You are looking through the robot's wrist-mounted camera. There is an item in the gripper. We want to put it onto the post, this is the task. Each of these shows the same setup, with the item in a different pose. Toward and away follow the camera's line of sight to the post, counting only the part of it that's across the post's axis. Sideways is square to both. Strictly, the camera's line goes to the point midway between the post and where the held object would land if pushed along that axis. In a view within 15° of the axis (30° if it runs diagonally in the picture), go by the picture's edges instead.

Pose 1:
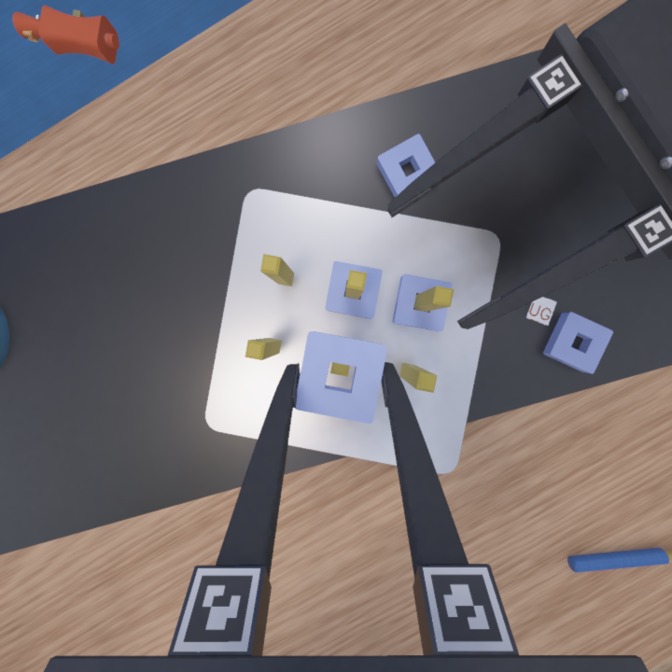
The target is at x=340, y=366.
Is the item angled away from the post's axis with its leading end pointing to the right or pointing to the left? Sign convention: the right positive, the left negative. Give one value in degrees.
0
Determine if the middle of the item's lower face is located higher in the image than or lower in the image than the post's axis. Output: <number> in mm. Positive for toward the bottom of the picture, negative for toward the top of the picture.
0.0
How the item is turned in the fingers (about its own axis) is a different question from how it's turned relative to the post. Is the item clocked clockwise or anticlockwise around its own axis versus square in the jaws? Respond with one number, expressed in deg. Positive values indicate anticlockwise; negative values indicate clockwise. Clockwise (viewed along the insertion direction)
-11
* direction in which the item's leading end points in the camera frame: [0.01, -0.02, 1.00]
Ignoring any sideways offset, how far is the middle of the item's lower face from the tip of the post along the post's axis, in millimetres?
Unclear from nearly end-on: about 18 to 37 mm. A side view would settle it.

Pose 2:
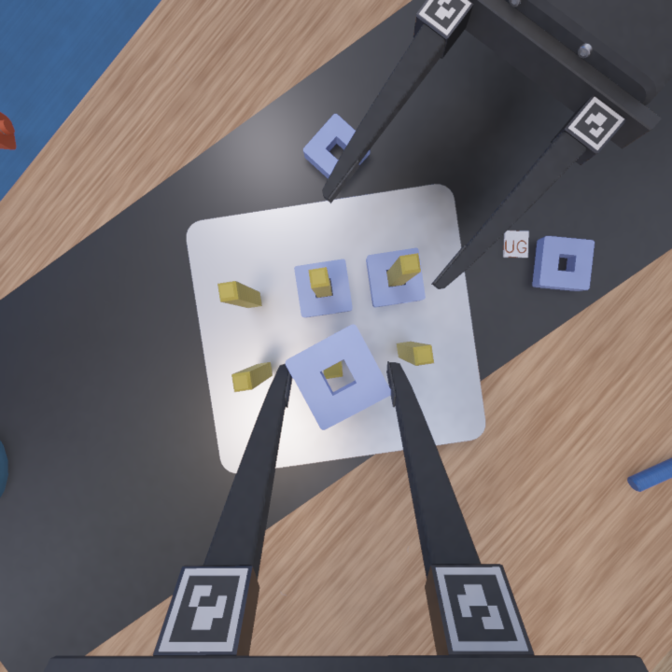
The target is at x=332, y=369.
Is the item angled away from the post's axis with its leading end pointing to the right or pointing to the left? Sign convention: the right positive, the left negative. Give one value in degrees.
0
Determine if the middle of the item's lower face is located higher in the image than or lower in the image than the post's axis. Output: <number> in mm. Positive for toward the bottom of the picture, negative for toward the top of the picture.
-0.2
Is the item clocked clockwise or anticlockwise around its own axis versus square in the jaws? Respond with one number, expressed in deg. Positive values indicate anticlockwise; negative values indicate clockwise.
27
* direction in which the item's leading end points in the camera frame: [0.01, -0.02, 1.00]
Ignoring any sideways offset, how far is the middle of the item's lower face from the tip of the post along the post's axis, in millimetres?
Unclear from nearly end-on: about 9 to 28 mm. A side view would settle it.

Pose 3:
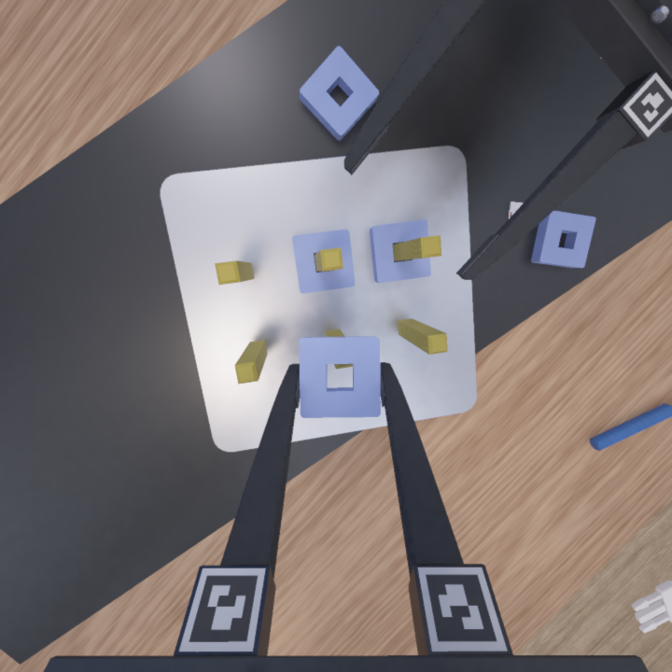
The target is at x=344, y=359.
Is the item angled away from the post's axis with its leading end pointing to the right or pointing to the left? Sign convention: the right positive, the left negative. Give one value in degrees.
2
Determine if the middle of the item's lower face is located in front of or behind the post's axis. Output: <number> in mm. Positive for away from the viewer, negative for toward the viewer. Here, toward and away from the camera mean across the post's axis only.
1.3
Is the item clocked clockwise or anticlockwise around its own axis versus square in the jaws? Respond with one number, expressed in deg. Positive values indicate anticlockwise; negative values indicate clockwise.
0
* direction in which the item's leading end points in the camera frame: [0.01, -0.02, 1.00]
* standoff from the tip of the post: 14.2 mm

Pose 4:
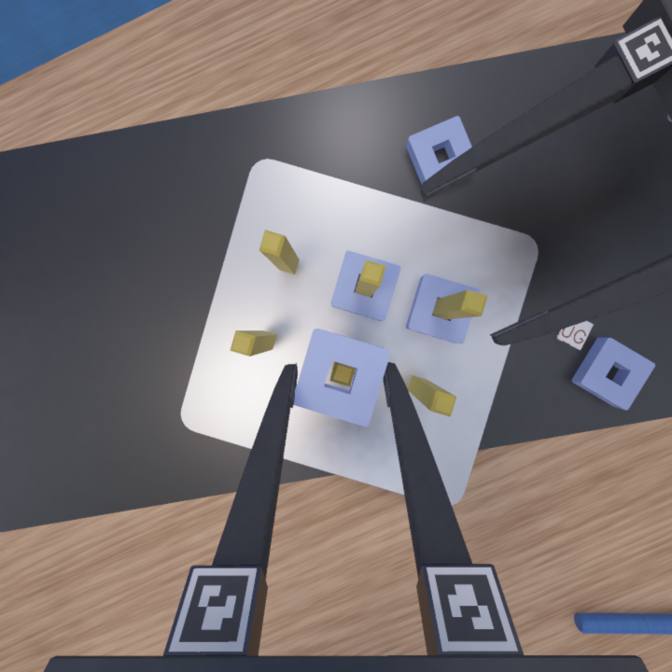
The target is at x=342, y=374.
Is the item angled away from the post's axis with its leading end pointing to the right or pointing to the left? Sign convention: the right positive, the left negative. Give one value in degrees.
0
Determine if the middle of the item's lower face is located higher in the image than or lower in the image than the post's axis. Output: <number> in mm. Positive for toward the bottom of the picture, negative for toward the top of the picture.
0.0
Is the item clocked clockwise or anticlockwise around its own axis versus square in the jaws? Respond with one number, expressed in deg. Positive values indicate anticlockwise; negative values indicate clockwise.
-17
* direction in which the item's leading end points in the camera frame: [0.01, -0.02, 1.00]
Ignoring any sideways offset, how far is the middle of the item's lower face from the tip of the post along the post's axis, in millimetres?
Unclear from nearly end-on: about 0 to 6 mm. A side view would settle it.

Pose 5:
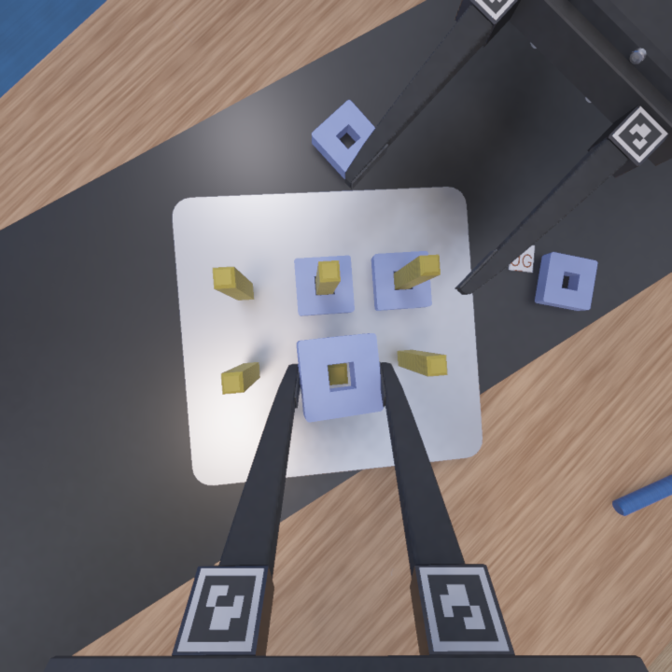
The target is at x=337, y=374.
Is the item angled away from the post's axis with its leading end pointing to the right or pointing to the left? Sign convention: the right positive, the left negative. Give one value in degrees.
-7
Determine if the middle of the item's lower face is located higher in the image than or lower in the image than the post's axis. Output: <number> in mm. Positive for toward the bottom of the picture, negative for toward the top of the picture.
-0.5
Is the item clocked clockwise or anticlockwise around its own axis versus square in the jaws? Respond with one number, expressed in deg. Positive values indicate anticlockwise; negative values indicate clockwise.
5
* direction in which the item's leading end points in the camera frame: [-0.20, 0.01, 0.98]
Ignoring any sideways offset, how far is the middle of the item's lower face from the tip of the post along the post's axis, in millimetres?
Unclear from nearly end-on: about 0 to 8 mm. A side view would settle it.

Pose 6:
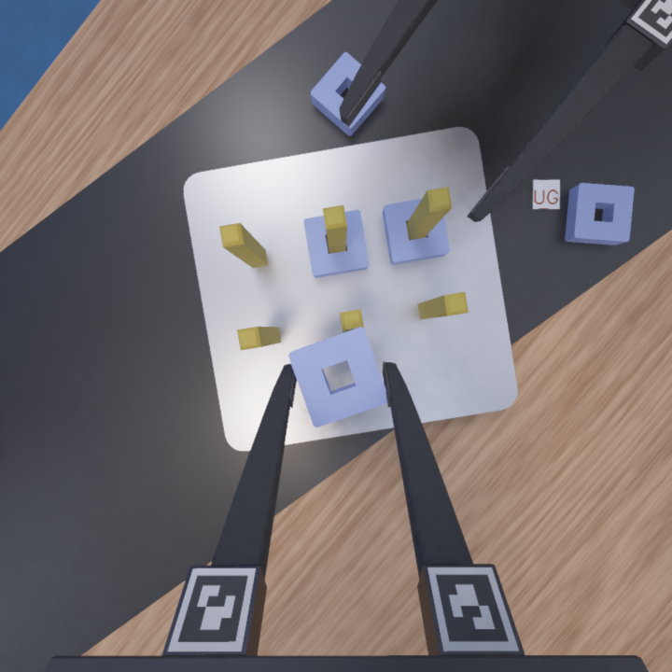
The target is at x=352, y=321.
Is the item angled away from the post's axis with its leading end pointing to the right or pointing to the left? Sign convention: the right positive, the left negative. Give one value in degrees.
0
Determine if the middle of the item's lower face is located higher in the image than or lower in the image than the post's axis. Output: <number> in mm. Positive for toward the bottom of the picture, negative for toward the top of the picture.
23.4
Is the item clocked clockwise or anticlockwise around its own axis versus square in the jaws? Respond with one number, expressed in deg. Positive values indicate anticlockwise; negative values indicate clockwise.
19
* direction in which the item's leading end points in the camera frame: [0.01, -0.02, 1.00]
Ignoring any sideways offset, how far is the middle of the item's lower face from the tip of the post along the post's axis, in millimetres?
Unclear from nearly end-on: about 0 to 6 mm. A side view would settle it.

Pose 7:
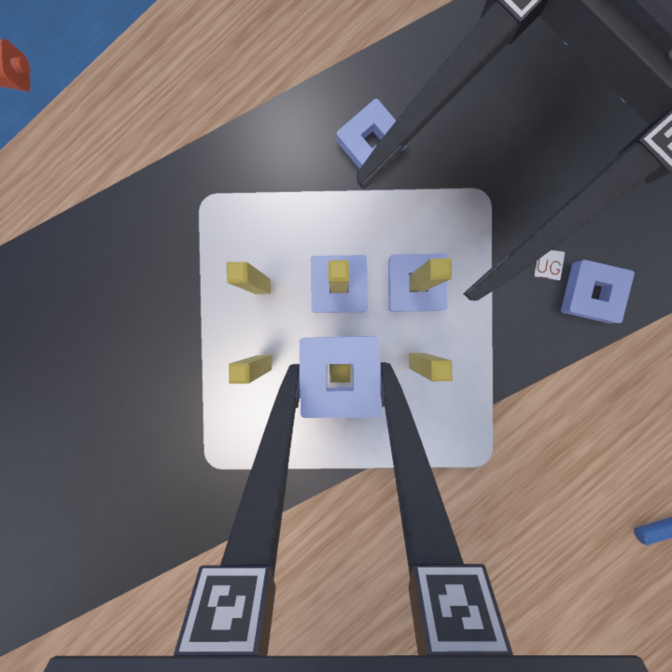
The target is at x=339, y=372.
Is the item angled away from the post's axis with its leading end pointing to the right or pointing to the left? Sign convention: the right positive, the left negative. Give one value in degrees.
0
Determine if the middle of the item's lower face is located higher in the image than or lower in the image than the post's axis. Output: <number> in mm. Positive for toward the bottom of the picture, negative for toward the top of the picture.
0.0
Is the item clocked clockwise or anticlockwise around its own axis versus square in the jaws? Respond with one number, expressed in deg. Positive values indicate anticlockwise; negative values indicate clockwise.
0
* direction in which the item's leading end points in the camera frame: [0.01, -0.02, 1.00]
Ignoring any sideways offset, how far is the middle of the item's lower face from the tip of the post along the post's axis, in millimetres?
Unclear from nearly end-on: about 0 to 11 mm. A side view would settle it.

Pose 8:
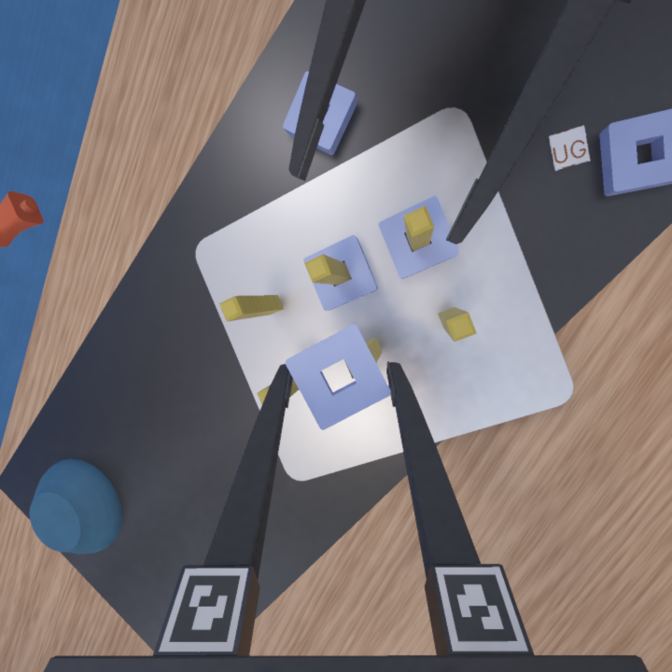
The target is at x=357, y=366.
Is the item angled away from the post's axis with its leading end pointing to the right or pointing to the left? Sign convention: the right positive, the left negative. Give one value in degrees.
-12
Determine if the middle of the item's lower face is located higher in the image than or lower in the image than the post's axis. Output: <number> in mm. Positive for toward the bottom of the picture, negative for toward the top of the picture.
3.2
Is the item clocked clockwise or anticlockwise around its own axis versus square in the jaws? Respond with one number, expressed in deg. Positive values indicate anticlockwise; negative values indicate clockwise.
27
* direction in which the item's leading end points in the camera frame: [0.01, -0.02, 1.00]
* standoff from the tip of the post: 4.0 mm
